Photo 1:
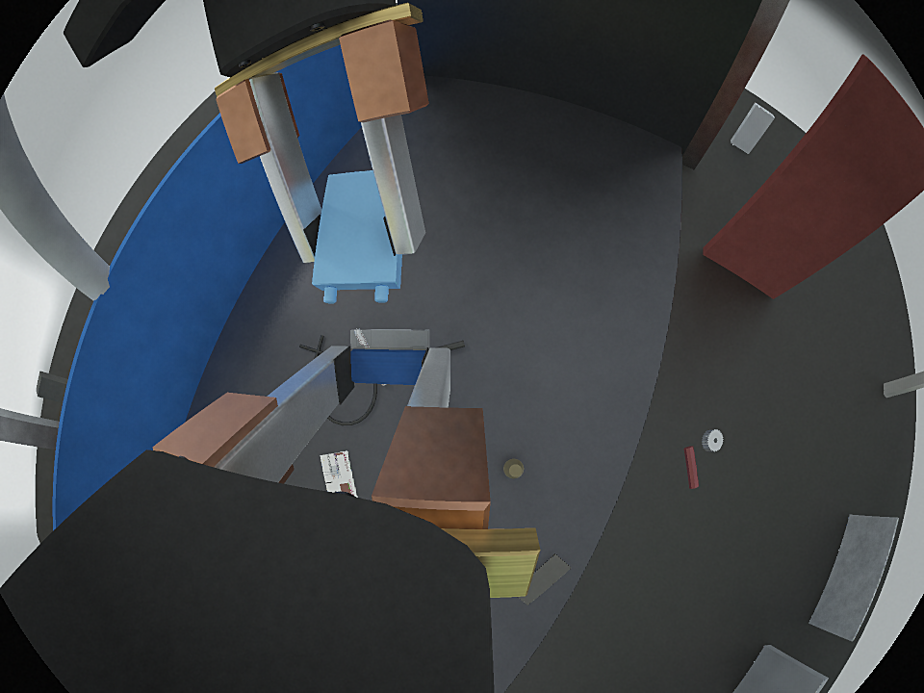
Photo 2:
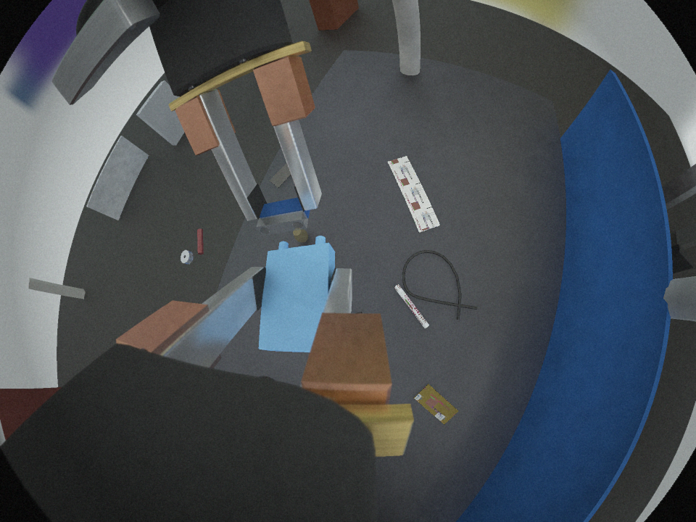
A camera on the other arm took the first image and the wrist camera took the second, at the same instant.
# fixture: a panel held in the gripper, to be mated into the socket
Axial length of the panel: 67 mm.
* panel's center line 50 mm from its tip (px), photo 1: (364, 204)
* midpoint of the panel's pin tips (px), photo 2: (301, 240)
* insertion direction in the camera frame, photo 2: [0.04, -0.83, 0.55]
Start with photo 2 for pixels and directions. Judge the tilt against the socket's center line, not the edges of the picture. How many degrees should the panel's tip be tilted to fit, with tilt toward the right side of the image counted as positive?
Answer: 5.5°
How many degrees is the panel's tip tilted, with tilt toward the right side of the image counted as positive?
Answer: -5.5°
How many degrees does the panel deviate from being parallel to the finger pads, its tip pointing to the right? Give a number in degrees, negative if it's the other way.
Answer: -2.2
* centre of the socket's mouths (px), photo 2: (280, 227)
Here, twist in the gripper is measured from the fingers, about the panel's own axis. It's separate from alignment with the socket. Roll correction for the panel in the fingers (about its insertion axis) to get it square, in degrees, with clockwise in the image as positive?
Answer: 12.0°
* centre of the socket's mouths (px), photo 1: (390, 329)
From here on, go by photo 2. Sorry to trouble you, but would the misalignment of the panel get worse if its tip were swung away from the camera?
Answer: No
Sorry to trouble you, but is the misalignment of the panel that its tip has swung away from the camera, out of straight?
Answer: No
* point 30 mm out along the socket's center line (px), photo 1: (391, 262)
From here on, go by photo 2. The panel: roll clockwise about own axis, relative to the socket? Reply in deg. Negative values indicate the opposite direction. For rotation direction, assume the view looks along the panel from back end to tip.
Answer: -1.3
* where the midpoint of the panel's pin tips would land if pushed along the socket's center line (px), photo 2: (304, 225)
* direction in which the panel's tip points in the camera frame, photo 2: [-0.01, -0.92, 0.40]
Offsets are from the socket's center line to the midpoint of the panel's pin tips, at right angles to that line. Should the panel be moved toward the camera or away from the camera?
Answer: away from the camera
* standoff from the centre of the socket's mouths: 0.0125 m
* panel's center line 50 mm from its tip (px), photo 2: (296, 320)
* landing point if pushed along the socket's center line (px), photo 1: (354, 329)
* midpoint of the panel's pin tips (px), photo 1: (354, 302)
